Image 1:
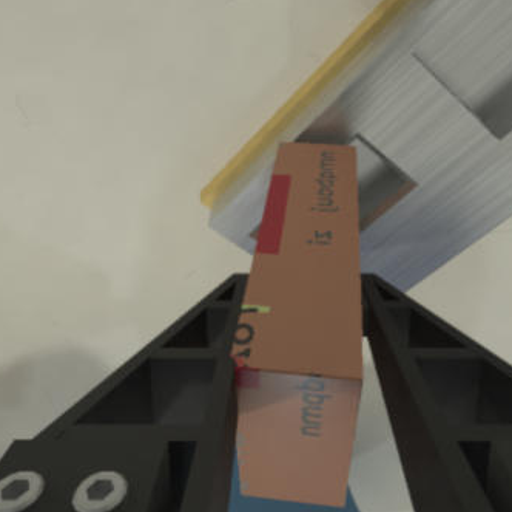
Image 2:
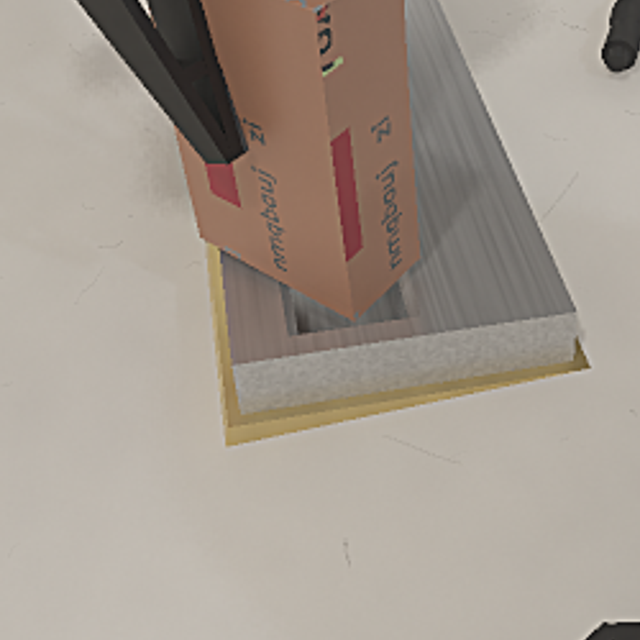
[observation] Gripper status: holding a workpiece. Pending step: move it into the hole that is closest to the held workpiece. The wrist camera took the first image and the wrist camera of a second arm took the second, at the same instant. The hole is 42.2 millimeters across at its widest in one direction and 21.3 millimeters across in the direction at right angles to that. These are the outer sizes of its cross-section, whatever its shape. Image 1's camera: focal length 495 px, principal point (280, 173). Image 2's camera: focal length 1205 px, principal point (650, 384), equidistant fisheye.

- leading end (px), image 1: (314, 205)
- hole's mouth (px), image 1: (330, 210)
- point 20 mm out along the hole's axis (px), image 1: (337, 255)
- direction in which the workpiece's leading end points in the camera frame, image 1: [0.11, -0.55, 0.83]
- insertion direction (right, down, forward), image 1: [0.00, -0.52, 0.85]
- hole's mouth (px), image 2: (337, 251)
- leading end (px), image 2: (307, 248)
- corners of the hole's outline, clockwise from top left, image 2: (275, 199), (373, 186), (408, 311), (297, 328)
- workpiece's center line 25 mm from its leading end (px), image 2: (292, 150)
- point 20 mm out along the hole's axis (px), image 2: (331, 168)
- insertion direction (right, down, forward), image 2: [-0.10, 0.72, 0.69]
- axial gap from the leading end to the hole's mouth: 2 mm
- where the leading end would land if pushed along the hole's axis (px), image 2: (308, 258)
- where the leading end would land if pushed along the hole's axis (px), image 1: (314, 200)

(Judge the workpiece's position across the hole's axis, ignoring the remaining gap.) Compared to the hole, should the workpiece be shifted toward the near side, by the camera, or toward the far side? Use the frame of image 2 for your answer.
Toward the far side, 1 mm.

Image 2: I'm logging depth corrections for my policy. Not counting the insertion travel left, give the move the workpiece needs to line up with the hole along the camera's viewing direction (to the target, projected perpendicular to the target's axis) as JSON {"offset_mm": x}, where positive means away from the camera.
{"offset_mm": 1}

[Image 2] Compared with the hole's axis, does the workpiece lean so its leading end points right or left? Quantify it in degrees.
right, 3 degrees

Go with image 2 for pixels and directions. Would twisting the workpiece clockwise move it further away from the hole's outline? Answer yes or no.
No

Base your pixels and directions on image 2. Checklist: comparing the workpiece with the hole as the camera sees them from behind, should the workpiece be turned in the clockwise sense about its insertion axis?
Yes

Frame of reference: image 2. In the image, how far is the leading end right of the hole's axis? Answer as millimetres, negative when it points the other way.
-6

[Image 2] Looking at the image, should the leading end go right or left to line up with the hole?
right

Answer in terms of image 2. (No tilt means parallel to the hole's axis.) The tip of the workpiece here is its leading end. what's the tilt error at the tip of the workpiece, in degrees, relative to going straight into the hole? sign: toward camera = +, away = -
-6°

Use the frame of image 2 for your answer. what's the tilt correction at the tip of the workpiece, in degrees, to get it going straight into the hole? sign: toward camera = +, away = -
+6°
